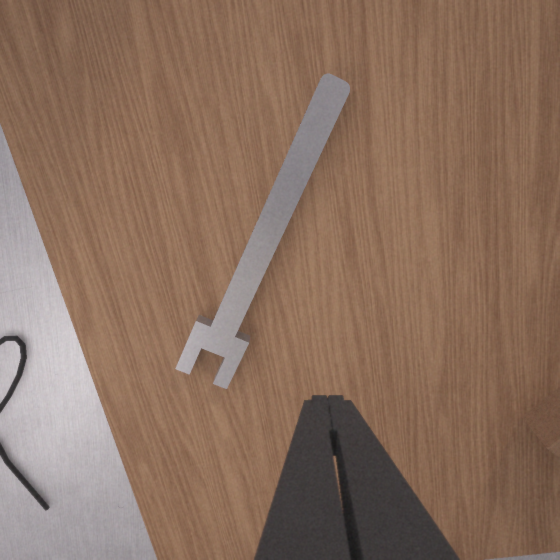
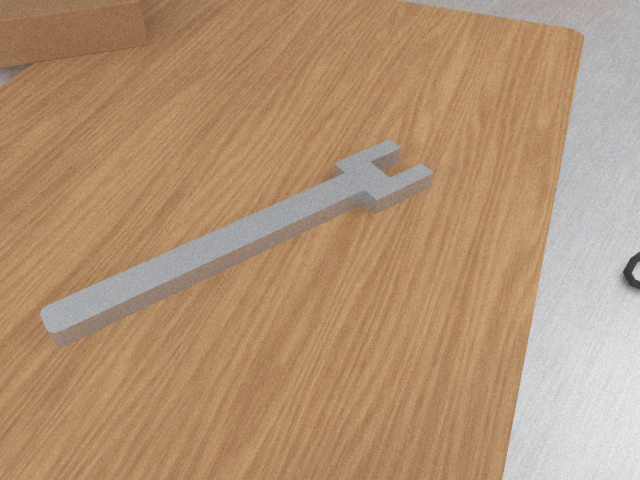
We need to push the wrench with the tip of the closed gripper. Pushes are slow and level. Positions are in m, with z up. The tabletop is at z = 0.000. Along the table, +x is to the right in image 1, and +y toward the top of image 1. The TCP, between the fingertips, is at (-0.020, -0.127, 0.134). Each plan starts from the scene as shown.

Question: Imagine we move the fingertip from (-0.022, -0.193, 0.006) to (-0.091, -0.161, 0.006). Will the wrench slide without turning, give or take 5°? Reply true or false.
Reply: false

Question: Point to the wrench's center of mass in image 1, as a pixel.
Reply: (256, 258)

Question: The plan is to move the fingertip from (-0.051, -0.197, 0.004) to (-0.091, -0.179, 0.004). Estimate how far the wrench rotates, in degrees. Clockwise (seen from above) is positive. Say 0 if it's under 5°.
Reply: 15

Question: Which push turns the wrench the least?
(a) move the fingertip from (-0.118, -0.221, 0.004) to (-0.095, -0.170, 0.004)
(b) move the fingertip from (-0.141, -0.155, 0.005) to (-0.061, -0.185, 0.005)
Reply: (a)

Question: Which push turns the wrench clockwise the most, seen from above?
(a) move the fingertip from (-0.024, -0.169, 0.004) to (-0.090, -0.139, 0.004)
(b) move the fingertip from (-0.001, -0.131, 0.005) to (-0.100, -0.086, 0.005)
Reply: (a)

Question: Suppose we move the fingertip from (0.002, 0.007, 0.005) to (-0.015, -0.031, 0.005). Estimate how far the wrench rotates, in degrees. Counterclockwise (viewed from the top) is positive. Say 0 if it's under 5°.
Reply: 0

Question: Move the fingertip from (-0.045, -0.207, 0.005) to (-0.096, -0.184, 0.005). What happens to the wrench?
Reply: It slides, and turns clockwise by about 15° (seen from above).
